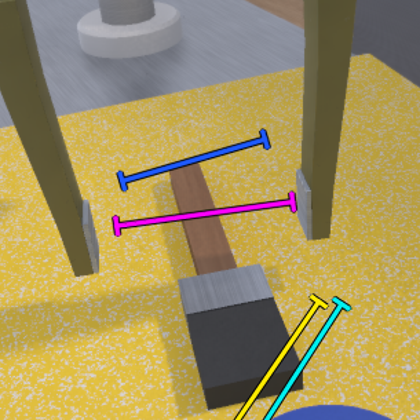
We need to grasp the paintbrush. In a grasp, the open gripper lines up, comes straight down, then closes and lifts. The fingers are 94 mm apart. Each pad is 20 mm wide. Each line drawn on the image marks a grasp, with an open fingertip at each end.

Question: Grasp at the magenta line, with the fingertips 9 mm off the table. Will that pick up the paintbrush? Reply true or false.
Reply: true
